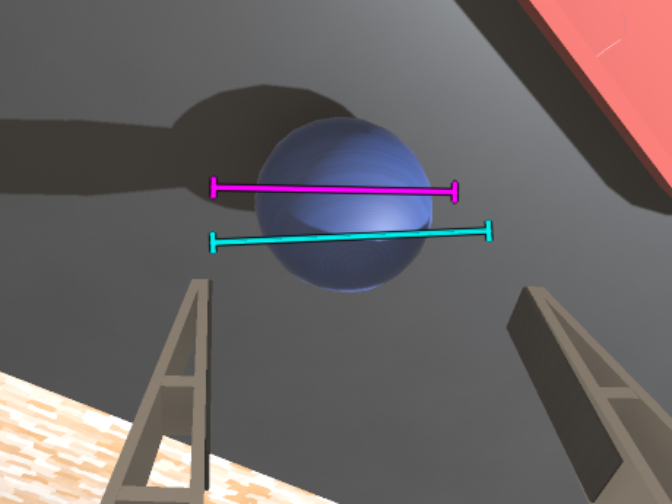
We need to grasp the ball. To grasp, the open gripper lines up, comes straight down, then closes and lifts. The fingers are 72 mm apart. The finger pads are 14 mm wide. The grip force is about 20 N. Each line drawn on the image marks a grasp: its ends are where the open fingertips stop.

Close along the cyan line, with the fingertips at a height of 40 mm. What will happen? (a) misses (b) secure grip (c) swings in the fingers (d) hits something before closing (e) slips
b
